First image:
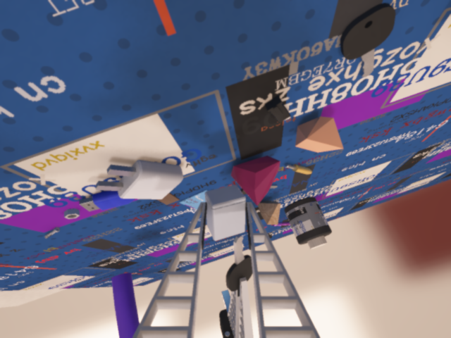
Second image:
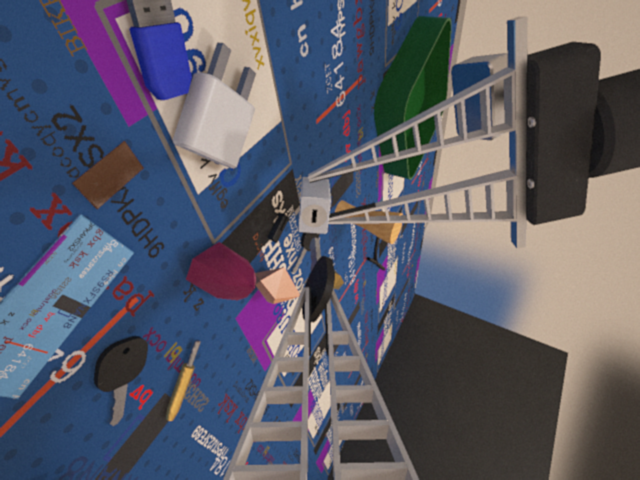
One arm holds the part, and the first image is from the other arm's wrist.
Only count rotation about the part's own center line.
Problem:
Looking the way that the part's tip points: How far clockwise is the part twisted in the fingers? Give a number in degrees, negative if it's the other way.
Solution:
25
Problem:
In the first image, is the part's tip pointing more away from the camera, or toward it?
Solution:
toward
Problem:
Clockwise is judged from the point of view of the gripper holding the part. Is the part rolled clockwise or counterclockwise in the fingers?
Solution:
clockwise
